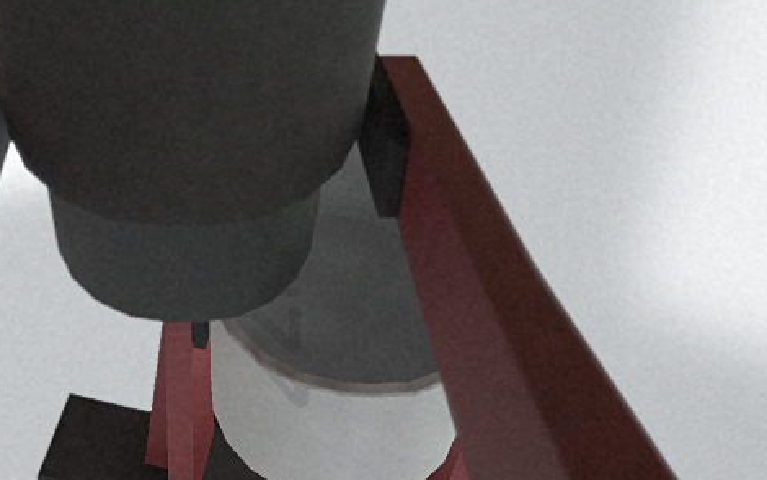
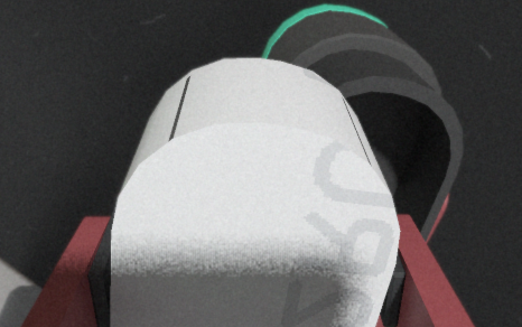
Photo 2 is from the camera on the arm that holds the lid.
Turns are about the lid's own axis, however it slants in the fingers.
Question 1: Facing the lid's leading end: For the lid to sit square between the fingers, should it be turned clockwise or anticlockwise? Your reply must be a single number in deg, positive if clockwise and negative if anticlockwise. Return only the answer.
8
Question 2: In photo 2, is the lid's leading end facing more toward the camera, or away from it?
Away
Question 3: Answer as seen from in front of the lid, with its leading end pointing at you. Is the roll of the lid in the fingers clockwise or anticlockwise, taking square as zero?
Anticlockwise
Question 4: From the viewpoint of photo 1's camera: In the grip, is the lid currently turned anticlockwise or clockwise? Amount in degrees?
8° anticlockwise
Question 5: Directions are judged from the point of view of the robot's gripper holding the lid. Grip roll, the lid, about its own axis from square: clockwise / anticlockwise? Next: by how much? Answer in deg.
8° clockwise
